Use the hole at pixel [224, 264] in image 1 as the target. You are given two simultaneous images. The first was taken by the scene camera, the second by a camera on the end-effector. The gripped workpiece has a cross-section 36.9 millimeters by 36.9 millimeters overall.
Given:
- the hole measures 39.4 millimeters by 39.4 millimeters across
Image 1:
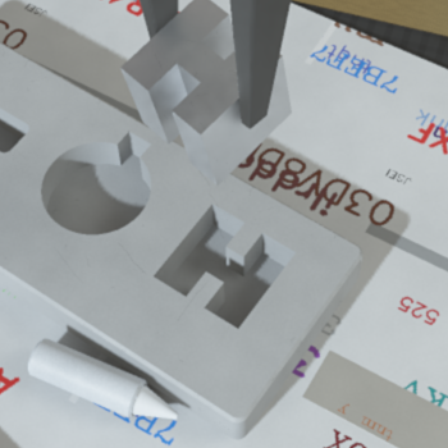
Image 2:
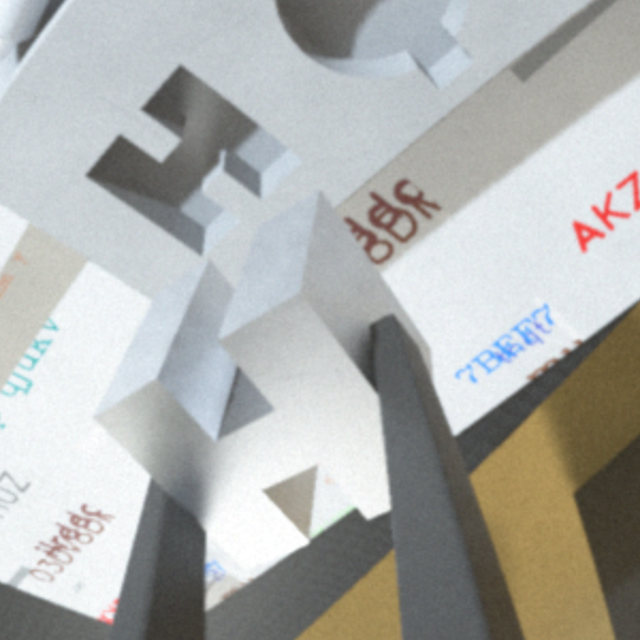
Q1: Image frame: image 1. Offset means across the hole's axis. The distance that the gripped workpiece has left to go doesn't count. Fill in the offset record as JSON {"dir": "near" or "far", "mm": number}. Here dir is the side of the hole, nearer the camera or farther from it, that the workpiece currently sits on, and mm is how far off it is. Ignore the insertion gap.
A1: {"dir": "far", "mm": 23.4}
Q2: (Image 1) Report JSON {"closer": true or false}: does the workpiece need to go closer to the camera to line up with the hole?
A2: {"closer": true}
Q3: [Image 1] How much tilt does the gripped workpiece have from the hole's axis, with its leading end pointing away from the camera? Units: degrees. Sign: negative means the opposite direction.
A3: 8
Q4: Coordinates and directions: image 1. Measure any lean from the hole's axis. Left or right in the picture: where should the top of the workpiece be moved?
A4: Right
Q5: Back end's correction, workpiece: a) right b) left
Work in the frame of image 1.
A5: a
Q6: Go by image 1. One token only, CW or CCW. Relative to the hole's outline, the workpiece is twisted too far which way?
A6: CW
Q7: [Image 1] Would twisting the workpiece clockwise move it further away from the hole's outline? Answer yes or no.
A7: Yes
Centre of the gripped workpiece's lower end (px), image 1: [217, 117]
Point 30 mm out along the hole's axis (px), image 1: [223, 224]
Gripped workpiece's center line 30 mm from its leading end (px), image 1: [204, 74]
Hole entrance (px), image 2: [192, 166]
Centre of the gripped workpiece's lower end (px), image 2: [293, 319]
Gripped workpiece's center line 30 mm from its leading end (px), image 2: [274, 416]
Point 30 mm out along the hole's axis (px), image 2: [181, 224]
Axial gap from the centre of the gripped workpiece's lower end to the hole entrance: 63.1 mm
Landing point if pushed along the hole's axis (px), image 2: [285, 171]
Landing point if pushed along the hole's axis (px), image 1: [220, 212]
